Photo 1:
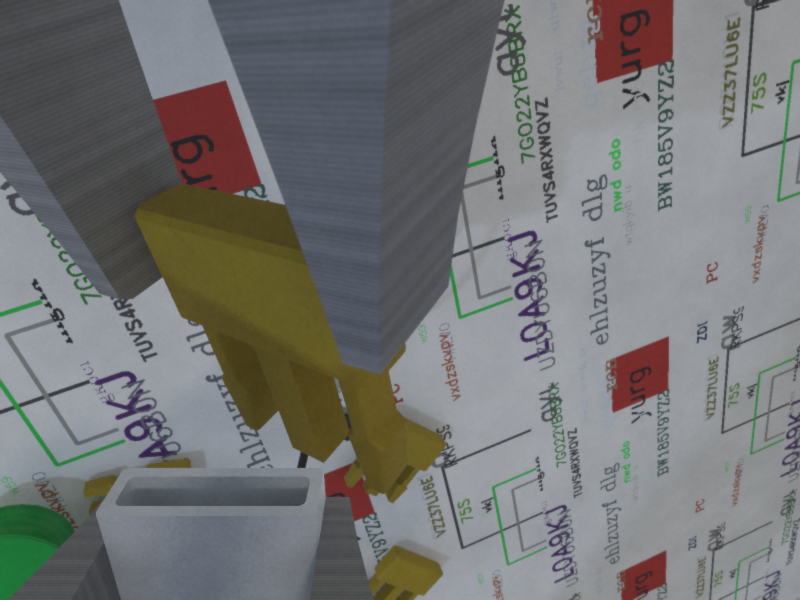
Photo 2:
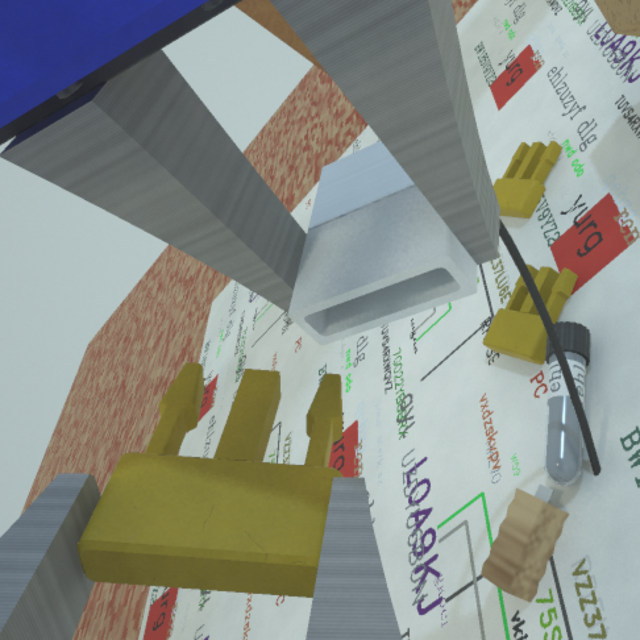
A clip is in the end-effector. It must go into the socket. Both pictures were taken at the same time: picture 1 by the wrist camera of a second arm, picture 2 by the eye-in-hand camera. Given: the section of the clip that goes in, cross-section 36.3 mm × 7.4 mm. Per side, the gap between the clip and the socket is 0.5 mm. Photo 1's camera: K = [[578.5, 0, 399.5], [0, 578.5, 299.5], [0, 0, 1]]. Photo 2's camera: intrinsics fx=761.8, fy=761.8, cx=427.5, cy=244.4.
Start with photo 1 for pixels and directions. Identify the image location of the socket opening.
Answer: (215, 490)
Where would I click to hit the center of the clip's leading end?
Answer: (322, 442)
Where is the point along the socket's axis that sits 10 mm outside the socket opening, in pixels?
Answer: (208, 450)
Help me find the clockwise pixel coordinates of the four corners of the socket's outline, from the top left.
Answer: (130, 476), (310, 476), (304, 506), (112, 506)
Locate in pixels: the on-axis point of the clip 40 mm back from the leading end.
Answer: (257, 251)
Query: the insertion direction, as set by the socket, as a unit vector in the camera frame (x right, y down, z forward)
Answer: [0.00, 0.91, 0.42]
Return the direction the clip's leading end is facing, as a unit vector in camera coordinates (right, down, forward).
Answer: [0.14, 0.80, 0.59]
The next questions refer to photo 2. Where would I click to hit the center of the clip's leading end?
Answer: (263, 381)
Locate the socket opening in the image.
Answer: (379, 303)
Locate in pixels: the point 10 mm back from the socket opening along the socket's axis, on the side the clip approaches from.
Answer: (375, 340)
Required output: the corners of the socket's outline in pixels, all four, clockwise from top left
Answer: (301, 317), (443, 265), (463, 289), (323, 337)
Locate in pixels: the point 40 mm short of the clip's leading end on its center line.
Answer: (212, 544)
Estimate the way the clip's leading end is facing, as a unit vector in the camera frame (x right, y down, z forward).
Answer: [0.03, -0.53, 0.85]
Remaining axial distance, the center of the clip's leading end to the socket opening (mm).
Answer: 17.2 mm
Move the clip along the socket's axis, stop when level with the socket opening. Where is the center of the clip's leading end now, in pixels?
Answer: (279, 317)
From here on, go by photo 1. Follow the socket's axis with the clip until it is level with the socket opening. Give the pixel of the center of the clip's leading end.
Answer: (327, 515)
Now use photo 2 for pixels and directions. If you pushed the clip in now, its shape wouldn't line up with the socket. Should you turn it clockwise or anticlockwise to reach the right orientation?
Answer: Turn it anticlockwise.
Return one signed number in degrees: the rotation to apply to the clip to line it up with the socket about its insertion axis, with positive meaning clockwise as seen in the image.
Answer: -35
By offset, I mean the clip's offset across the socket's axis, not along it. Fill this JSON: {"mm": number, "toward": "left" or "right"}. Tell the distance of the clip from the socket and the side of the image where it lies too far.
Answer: {"mm": 21.4, "toward": "left"}
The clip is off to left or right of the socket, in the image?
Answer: Left
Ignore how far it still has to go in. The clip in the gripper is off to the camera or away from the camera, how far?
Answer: Away from the camera, 11.1 mm.
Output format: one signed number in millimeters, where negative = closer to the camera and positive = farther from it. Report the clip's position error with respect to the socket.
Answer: 11.1
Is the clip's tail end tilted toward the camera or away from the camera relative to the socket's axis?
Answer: Toward
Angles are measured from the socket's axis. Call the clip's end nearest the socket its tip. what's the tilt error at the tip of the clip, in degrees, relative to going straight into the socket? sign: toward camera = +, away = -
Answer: -14°
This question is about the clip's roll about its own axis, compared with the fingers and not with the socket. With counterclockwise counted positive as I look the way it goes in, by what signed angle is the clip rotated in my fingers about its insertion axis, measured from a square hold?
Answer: -4°
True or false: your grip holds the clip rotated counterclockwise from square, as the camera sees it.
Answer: False
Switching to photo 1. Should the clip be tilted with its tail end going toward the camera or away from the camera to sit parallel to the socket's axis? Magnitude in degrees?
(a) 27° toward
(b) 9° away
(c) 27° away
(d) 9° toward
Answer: b
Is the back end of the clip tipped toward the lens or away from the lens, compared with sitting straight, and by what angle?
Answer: Toward the lens, 9°
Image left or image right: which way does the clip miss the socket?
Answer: Image right
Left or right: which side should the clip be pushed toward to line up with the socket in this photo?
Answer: left
